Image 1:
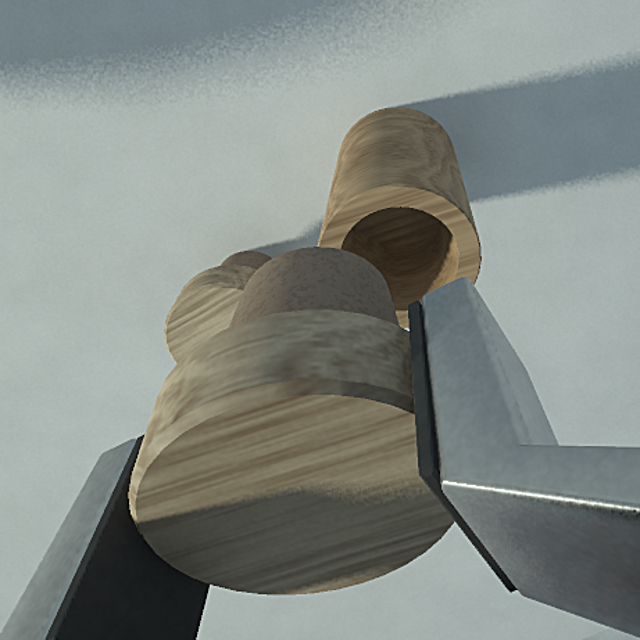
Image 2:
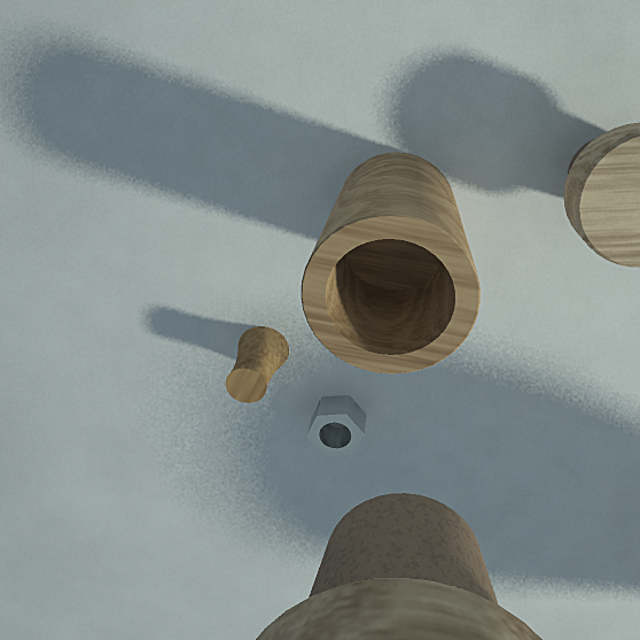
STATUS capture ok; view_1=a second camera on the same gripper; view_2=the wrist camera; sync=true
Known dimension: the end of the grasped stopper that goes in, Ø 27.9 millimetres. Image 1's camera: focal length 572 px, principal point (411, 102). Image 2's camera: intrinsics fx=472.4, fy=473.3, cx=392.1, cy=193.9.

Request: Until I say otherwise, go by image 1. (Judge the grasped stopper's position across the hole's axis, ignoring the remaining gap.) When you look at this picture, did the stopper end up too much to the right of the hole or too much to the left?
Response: left
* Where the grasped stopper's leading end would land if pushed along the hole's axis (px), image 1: (338, 194)
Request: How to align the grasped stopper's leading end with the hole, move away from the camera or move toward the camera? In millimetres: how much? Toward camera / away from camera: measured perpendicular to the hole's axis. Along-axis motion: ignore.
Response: Away, 16.5 mm
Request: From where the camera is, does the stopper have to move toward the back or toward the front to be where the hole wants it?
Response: back
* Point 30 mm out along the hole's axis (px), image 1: (401, 348)
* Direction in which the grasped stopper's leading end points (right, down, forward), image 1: [-0.11, -0.43, 0.90]
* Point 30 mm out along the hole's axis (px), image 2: (383, 395)
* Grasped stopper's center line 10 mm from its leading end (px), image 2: (402, 632)
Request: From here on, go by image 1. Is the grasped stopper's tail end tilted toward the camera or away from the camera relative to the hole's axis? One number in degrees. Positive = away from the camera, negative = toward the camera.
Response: 8
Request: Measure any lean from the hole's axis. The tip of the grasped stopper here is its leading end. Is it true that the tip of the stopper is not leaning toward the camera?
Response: No
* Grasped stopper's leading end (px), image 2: (403, 563)
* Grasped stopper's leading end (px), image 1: (317, 305)
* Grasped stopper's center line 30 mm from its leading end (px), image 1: (307, 497)
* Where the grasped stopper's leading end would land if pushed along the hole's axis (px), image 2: (405, 383)
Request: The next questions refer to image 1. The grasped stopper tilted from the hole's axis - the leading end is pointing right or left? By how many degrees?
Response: Left, 5 degrees
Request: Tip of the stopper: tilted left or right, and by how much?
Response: Left by 5°
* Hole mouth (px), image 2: (390, 299)
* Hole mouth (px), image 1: (399, 260)
